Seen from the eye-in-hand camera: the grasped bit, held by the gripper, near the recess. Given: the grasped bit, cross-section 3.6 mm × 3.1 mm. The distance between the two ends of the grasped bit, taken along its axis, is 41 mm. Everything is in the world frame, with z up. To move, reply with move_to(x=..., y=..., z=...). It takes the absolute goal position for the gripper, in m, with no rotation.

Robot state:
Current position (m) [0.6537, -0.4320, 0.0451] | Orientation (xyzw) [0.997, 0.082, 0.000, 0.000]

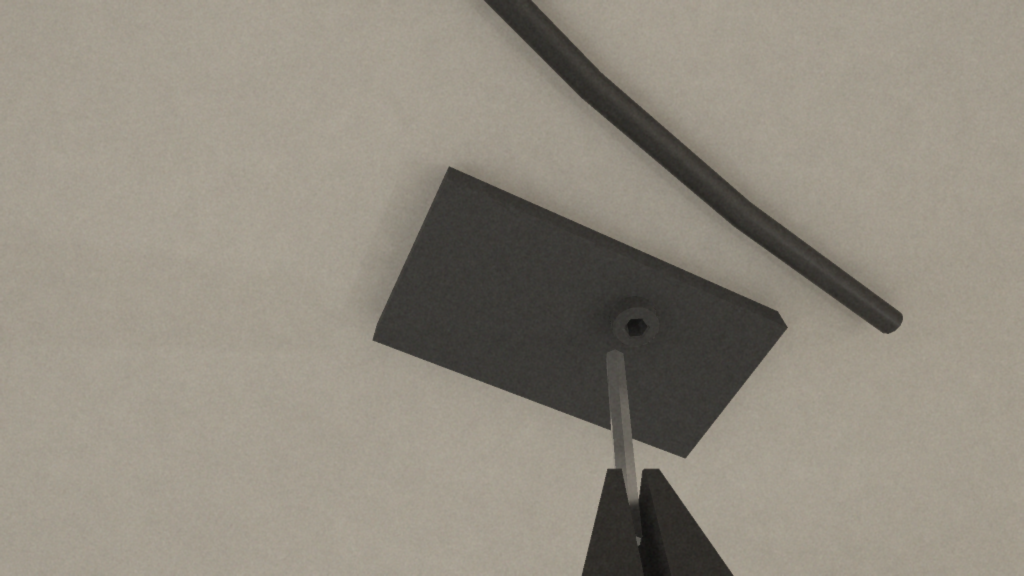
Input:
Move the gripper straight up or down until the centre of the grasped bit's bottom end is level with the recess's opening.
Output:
move_to(x=0.6537, y=-0.4320, z=0.0448)
